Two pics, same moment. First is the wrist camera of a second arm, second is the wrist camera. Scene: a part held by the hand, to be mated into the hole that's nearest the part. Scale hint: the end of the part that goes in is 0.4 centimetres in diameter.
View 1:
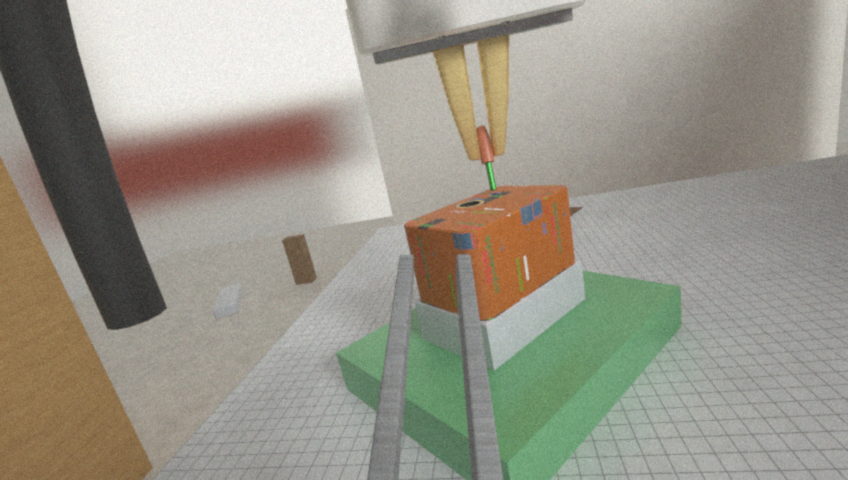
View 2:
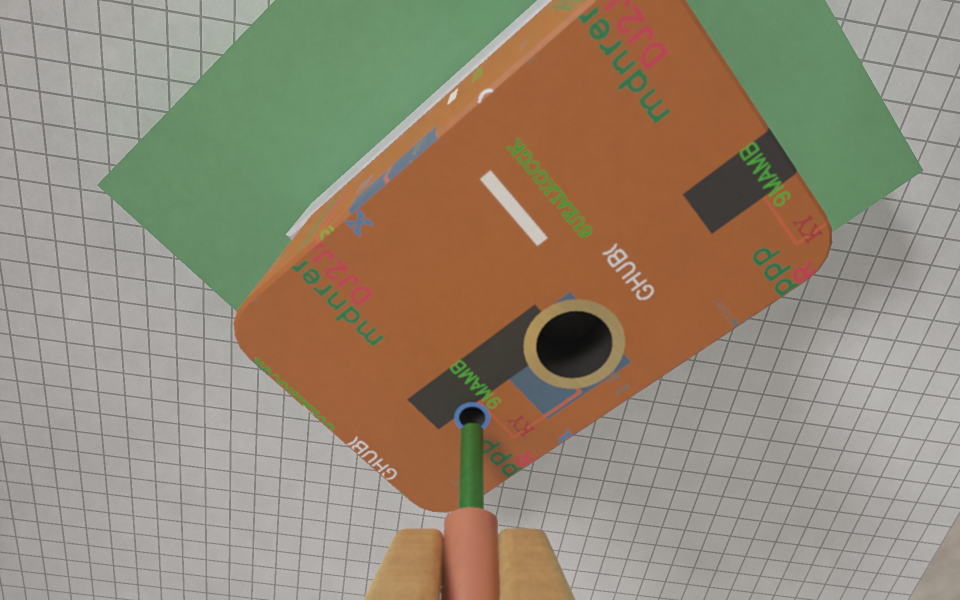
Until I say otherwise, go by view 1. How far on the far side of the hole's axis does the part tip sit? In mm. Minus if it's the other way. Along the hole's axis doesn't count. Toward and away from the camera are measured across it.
+0.6
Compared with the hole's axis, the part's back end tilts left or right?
Left
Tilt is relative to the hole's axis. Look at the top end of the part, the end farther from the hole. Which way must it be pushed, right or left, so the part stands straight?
Right
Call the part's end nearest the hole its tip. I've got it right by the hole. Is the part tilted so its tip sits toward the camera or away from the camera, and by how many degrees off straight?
Tip toward the camera, 17.4°
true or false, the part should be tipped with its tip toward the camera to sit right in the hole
false
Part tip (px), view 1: (493, 190)
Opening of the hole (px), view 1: (494, 194)
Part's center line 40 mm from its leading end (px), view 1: (481, 128)
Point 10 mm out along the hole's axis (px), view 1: (491, 178)
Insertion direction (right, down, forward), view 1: [0.20, 0.94, 0.28]
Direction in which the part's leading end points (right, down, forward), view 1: [0.19, 0.98, -0.02]
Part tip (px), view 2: (472, 427)
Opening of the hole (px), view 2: (472, 417)
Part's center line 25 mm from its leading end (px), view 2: (470, 565)
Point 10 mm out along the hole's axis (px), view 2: (471, 452)
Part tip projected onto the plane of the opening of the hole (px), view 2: (472, 420)
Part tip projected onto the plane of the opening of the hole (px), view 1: (494, 193)
